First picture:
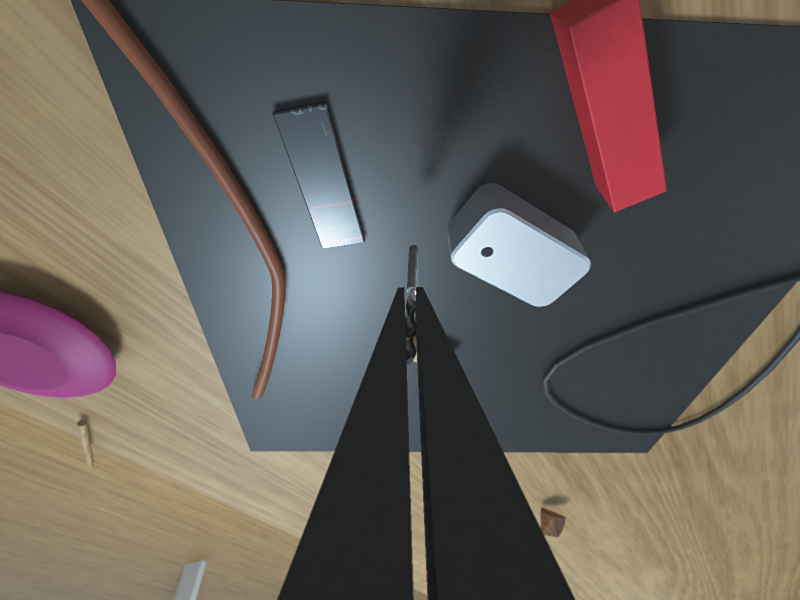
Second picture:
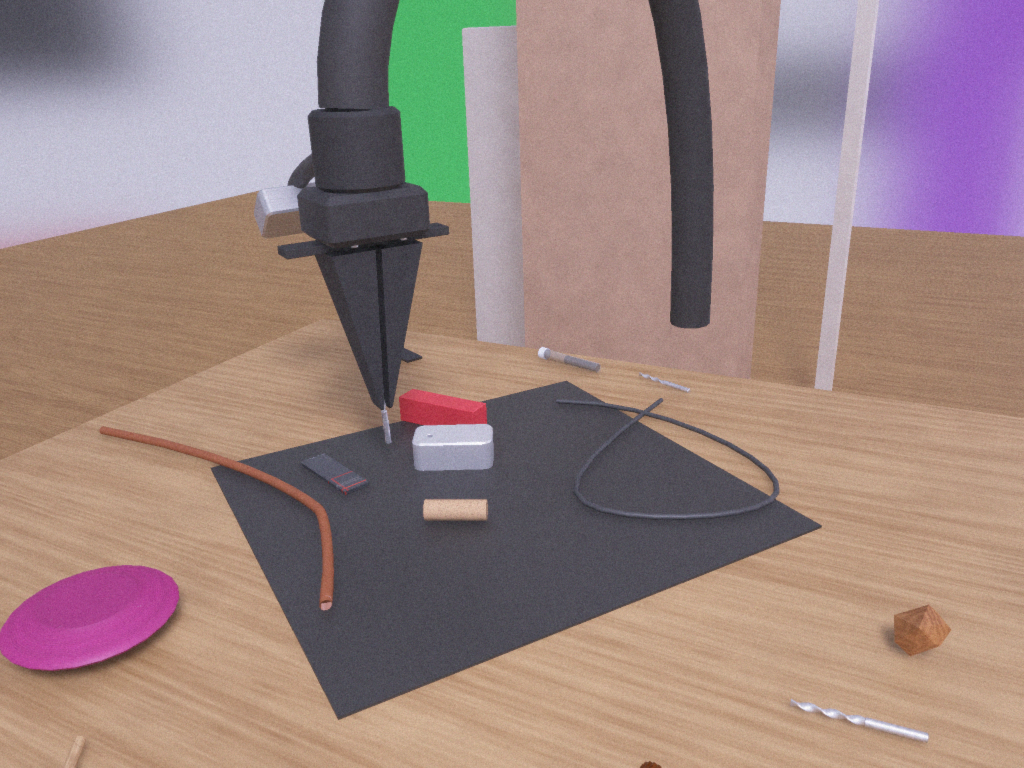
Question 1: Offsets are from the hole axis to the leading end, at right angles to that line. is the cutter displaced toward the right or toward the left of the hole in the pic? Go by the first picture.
toward the left
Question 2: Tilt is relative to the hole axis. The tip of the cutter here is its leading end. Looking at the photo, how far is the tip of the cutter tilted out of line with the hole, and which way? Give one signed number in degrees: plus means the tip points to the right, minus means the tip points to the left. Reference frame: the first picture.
3°
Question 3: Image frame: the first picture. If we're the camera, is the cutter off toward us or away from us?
toward us
